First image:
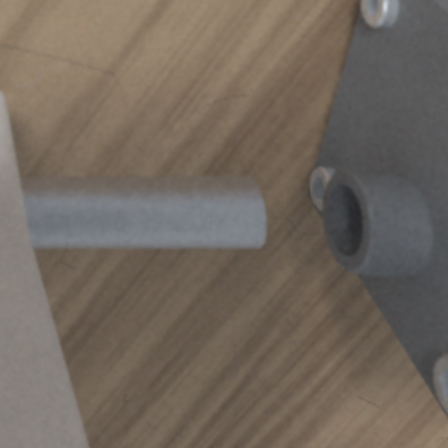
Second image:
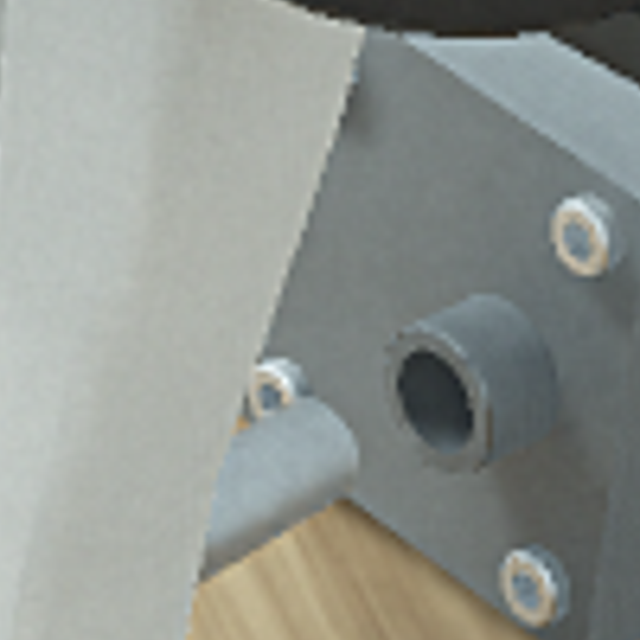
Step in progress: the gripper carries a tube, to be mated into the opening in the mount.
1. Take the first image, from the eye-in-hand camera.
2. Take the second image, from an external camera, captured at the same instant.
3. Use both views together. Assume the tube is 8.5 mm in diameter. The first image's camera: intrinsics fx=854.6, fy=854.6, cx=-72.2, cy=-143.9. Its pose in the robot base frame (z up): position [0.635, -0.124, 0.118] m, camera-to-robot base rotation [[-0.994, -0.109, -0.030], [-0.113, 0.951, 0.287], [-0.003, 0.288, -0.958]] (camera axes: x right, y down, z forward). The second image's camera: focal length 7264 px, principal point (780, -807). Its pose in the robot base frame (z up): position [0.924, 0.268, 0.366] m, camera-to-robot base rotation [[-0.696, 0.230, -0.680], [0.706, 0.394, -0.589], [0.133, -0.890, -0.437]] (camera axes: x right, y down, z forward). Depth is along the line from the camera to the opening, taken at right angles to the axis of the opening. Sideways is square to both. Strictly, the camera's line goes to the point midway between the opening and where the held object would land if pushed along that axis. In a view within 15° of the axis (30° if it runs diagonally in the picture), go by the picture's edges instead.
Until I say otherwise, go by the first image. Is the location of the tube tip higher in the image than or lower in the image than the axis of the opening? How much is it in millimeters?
0.1 mm lower
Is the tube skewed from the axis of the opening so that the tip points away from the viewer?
No
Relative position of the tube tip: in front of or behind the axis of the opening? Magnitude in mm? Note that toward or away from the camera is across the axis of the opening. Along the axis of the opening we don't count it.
0.6 mm in front
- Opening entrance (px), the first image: (344, 219)
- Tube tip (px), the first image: (253, 211)
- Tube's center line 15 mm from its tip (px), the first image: (137, 211)
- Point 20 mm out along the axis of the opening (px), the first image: (193, 204)
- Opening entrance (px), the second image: (435, 401)
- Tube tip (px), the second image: (318, 448)
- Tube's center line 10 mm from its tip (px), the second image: (233, 499)
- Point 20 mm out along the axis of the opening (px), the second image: (247, 490)
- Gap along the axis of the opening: 12.4 mm
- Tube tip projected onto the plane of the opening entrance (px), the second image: (433, 393)
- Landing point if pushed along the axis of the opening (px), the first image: (347, 221)
